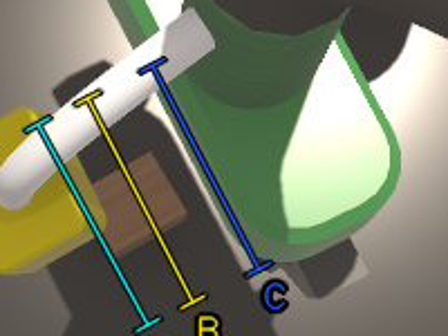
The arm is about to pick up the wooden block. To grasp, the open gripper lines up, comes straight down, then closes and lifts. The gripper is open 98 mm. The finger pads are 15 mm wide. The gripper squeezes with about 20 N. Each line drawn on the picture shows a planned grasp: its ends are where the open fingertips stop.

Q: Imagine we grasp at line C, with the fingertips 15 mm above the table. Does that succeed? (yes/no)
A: no
